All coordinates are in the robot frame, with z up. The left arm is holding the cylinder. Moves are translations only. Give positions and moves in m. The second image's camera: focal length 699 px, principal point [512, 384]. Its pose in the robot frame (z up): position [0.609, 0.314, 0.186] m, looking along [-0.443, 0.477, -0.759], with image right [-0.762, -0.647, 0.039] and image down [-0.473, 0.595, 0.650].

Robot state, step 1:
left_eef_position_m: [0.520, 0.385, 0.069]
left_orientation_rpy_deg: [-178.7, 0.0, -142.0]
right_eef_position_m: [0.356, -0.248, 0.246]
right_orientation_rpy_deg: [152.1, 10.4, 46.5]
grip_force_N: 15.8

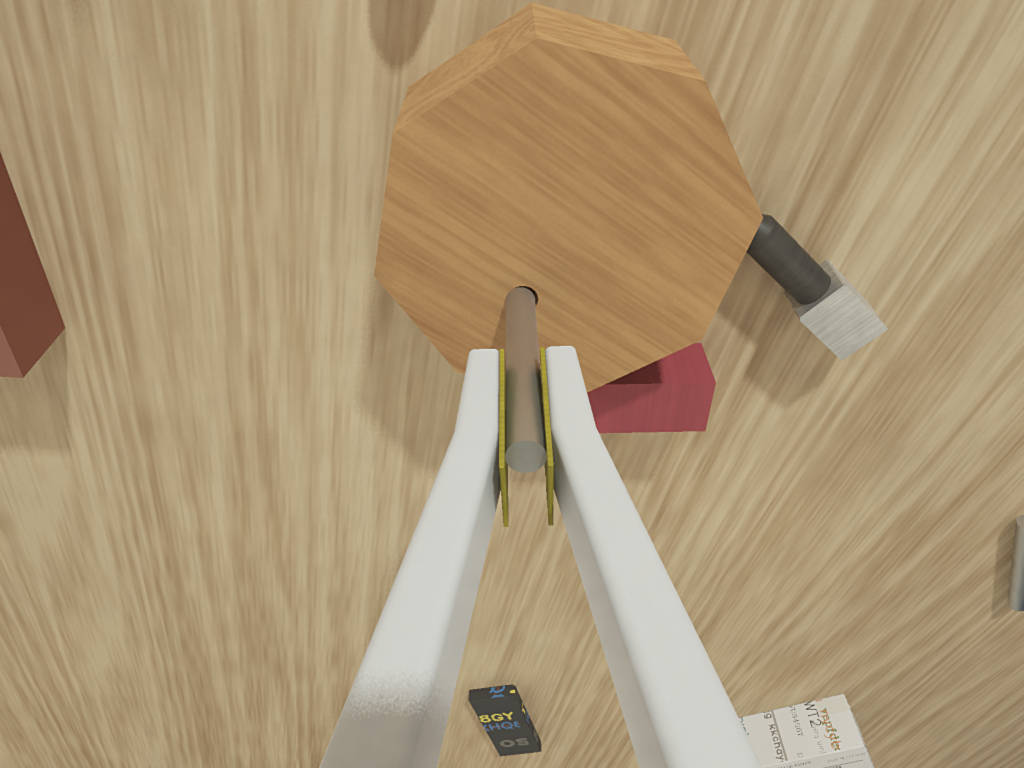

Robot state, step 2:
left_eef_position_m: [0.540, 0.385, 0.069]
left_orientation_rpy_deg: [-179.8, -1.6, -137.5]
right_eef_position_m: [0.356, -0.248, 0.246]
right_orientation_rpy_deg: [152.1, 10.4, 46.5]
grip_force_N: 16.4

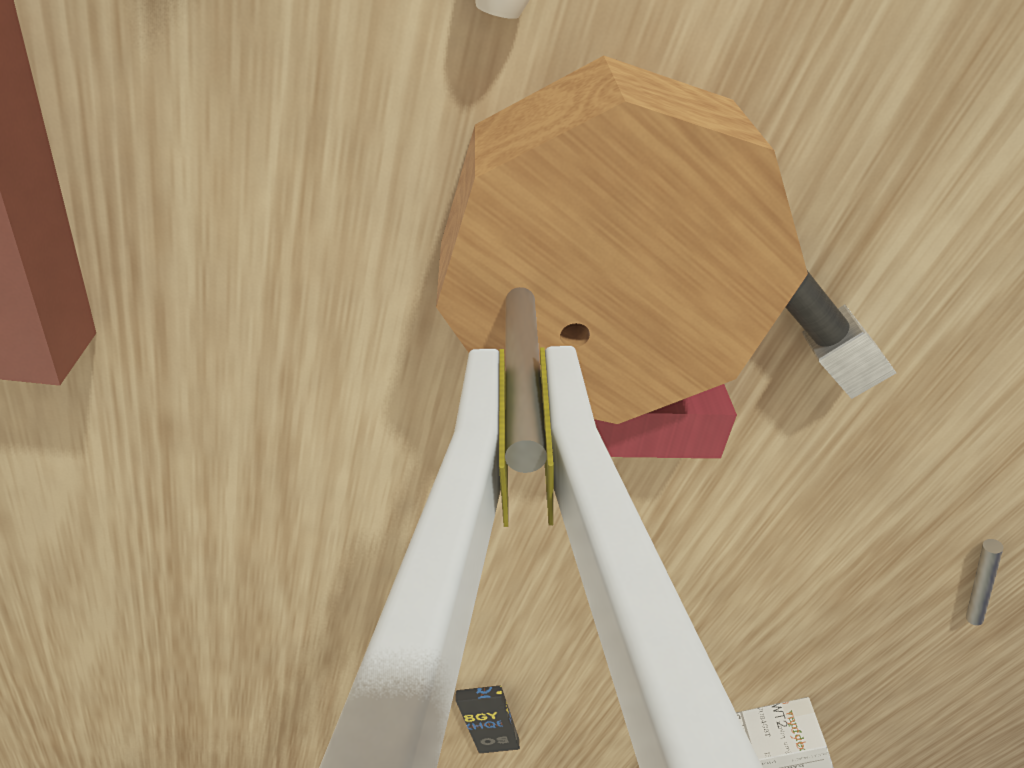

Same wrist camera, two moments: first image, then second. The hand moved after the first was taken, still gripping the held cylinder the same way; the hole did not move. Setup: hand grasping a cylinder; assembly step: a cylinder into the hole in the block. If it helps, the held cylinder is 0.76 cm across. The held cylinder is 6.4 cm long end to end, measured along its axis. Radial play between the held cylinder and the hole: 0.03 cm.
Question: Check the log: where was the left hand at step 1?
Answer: [0.520, 0.385, 0.069]
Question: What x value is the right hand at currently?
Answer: 0.356
